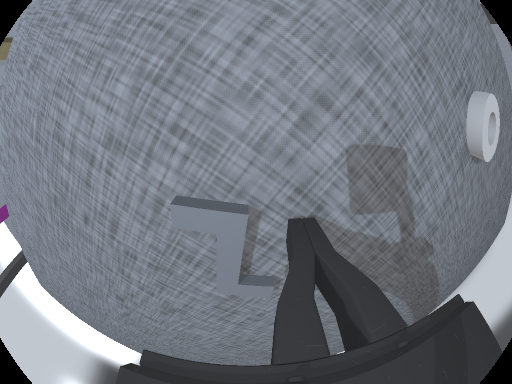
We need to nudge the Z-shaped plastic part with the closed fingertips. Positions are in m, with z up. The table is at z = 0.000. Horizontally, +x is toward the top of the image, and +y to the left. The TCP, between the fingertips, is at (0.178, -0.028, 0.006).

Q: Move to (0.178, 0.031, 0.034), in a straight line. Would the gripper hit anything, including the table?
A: No

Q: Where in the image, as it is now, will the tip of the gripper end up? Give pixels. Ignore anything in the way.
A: (184, 266)
